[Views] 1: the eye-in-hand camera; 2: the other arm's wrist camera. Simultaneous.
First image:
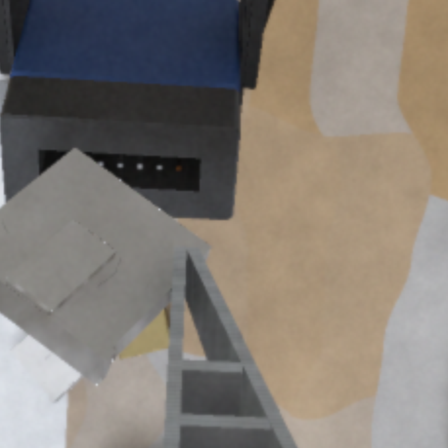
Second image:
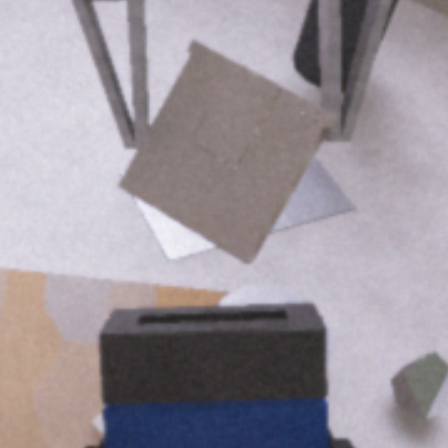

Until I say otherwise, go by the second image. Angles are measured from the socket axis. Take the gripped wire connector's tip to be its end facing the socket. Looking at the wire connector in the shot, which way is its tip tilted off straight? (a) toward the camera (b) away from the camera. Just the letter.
a
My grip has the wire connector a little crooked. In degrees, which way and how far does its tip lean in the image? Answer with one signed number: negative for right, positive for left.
32°
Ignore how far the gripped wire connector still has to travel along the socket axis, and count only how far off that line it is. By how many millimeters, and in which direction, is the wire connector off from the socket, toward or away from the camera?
5.1 mm toward the camera
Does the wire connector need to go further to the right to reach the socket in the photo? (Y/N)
Y
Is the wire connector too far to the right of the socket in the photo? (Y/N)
N
